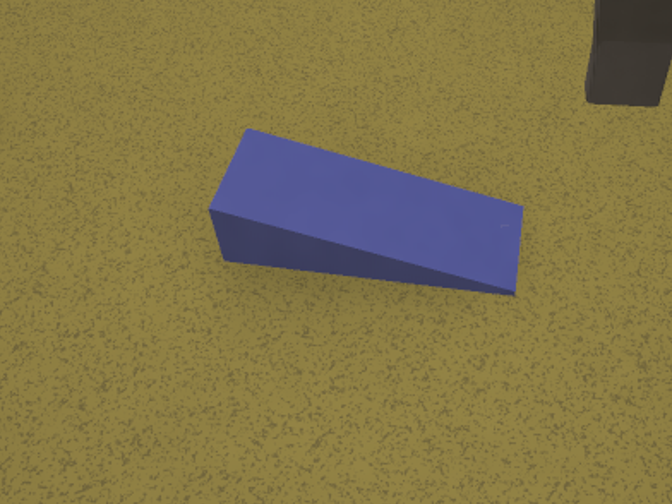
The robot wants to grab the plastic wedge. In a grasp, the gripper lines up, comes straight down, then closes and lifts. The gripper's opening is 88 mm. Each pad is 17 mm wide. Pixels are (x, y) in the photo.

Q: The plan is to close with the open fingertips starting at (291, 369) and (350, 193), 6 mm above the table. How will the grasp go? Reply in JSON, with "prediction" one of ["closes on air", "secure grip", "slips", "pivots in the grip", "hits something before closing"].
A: {"prediction": "hits something before closing"}
